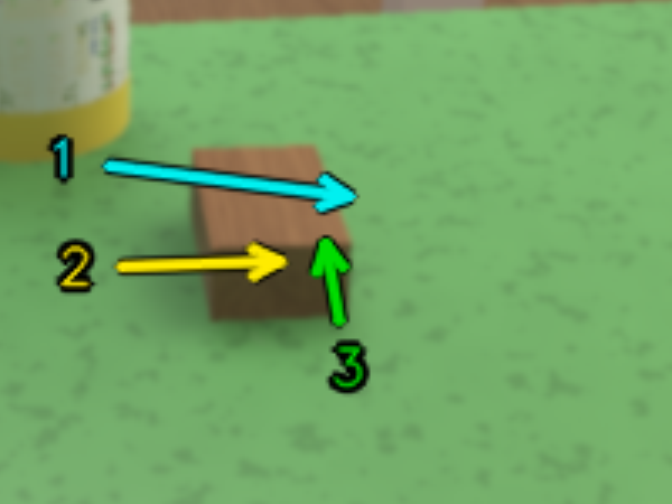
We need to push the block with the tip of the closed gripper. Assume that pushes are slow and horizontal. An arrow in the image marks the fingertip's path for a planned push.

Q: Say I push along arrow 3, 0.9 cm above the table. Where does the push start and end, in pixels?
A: From (339, 321) to (325, 243)

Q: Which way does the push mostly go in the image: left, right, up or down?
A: up

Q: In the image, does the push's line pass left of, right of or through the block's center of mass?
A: Right of it

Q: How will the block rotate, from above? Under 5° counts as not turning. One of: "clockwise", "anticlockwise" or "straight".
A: anticlockwise
